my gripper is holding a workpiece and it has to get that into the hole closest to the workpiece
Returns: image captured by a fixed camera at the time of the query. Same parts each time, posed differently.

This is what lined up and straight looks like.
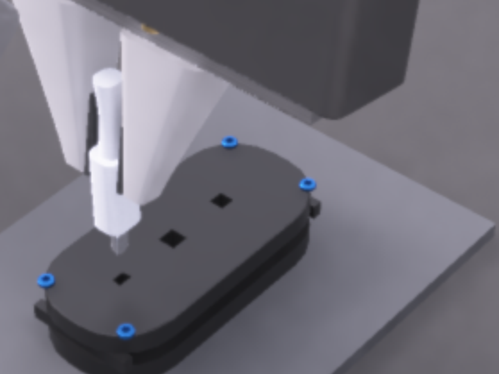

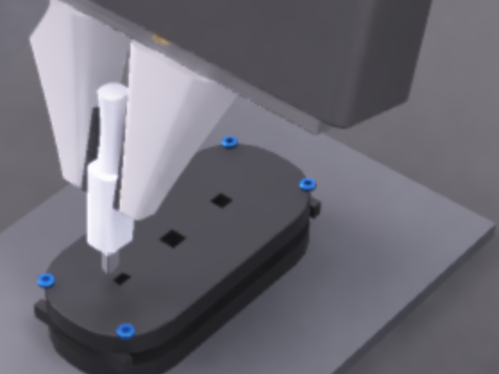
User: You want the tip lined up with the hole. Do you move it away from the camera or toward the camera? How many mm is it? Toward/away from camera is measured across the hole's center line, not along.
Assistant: Toward, 1.0 mm
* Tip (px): (109, 272)
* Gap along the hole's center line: 1.6 mm

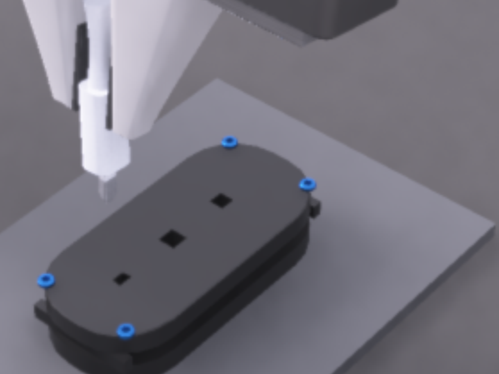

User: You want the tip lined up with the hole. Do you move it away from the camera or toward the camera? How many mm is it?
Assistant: Toward, 2.0 mm
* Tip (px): (108, 200)
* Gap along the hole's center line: 25.2 mm

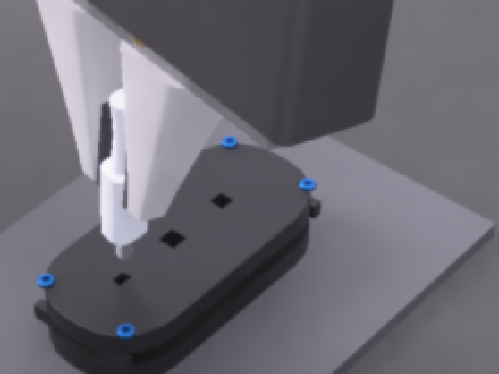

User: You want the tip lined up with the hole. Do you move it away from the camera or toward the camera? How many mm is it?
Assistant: Toward, 2.7 mm
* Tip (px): (124, 258)
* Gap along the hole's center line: 4.5 mm

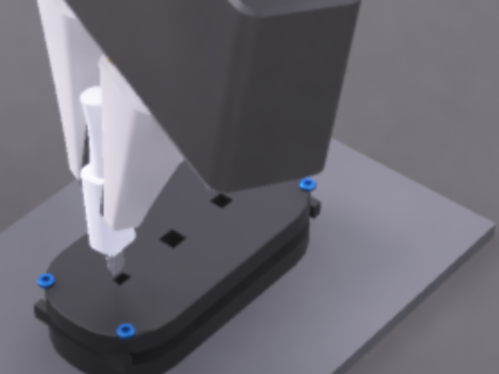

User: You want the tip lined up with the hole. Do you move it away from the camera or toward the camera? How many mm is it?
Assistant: Away, 1.2 mm
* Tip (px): (116, 272)
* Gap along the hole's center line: 3.5 mm

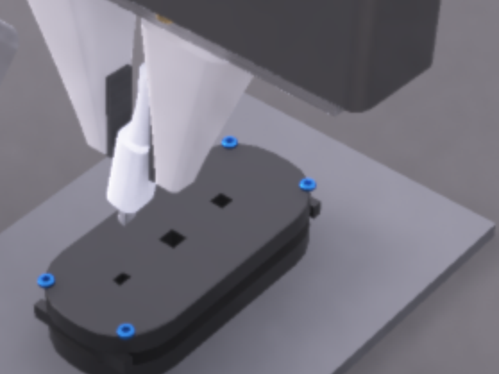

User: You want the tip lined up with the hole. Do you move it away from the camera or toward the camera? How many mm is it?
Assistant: Away, 2.2 mm
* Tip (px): (124, 222)
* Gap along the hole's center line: 21.4 mm

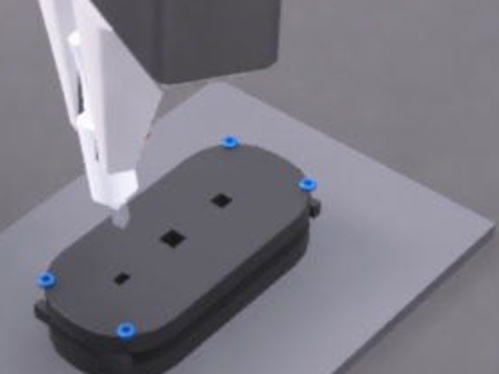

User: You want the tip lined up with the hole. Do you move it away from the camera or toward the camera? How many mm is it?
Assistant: Toward, 0.5 mm
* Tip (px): (122, 227)
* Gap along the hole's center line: 17.5 mm

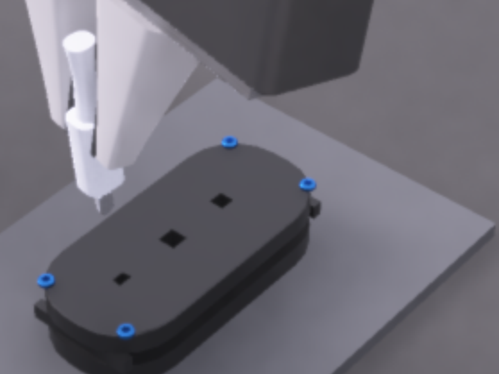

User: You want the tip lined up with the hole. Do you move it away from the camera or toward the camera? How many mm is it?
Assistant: Toward, 2.7 mm
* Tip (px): (105, 212)
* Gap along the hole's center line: 20.7 mm
